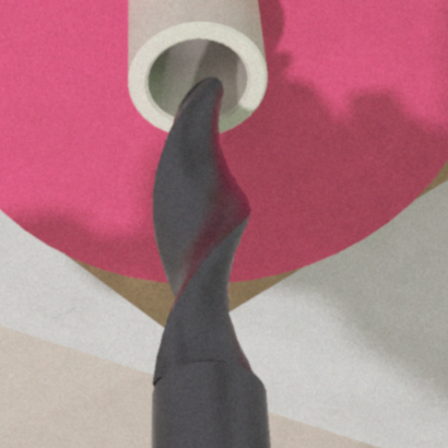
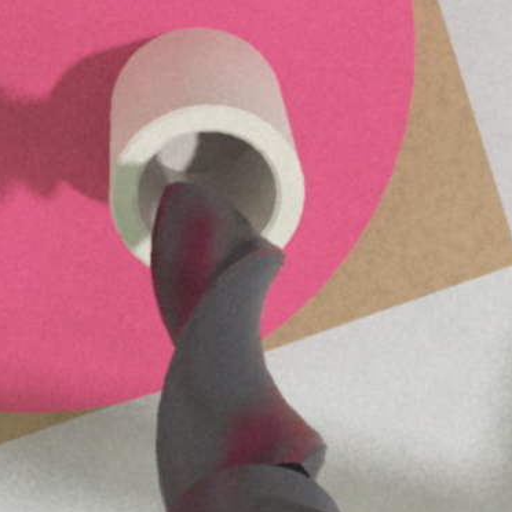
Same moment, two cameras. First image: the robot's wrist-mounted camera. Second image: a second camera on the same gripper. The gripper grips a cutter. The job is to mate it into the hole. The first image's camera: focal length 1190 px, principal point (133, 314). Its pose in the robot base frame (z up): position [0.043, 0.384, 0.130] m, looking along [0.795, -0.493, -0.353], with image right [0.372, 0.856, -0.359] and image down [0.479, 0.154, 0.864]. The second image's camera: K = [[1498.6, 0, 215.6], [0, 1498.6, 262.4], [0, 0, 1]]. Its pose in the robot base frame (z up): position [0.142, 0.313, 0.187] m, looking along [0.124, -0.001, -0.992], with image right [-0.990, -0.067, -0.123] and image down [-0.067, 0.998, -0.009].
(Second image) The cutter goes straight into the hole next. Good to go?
Yes. It's lined up and straight, so slide it straight in.
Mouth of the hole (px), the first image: (197, 83)
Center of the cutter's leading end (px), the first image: (197, 111)
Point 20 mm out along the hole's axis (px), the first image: (203, 178)
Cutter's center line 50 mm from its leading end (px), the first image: (209, 407)
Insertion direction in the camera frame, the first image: [0.00, -0.73, 0.68]
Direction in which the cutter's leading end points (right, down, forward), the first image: [0.01, -0.73, 0.68]
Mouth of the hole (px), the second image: (207, 198)
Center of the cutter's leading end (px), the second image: (213, 225)
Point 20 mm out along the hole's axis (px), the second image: (218, 295)
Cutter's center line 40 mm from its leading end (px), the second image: (243, 466)
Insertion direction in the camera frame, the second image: [-0.05, -0.45, 0.89]
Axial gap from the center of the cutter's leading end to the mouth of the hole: 6.6 mm
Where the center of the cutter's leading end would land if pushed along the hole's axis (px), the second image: (209, 196)
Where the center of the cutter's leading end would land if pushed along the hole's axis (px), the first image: (195, 82)
